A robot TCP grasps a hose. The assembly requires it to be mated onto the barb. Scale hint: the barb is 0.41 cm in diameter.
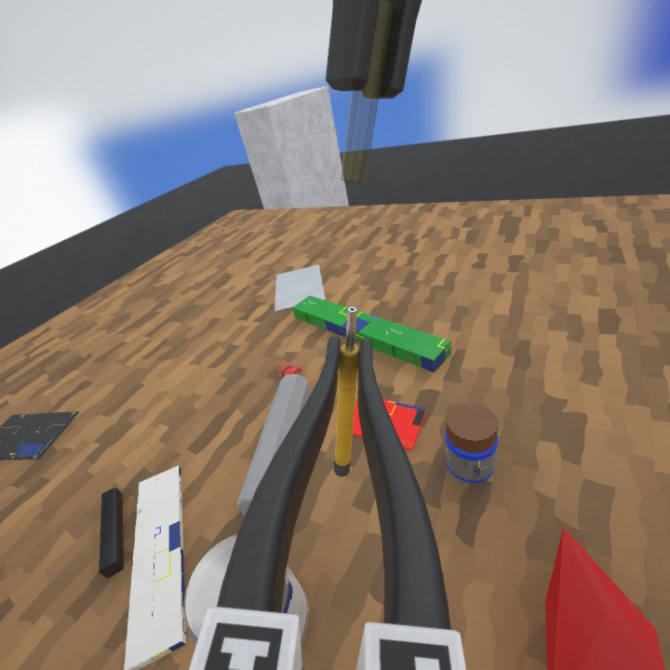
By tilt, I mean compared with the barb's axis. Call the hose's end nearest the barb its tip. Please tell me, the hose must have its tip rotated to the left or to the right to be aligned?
To the right.

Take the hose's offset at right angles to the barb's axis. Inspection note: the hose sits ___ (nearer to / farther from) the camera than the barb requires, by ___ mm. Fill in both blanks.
Farther from, 4 mm

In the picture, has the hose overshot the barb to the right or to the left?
It has overshot to the left.

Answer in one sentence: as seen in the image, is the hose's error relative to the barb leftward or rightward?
Its error is leftward.

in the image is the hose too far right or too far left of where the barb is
too far left

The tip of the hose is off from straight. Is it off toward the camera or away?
toward

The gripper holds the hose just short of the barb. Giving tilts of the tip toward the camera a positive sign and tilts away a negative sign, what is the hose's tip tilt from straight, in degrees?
+9.3°

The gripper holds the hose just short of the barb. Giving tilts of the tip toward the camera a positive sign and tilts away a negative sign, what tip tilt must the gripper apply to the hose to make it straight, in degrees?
-9.3°
